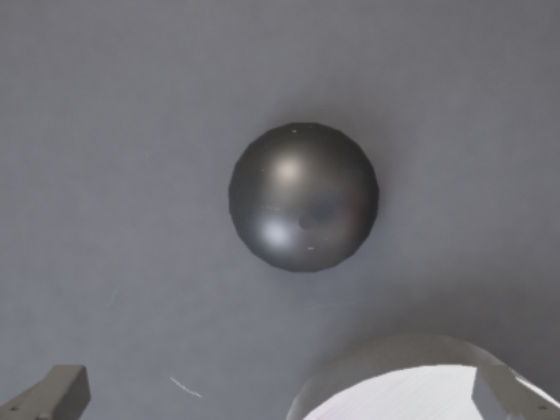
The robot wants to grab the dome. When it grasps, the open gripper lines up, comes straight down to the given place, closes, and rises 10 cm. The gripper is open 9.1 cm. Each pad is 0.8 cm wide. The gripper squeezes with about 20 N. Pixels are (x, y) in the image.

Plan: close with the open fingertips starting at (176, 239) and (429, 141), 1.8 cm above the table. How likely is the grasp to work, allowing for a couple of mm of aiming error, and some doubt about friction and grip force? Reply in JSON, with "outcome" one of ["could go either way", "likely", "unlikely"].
{"outcome": "unlikely"}
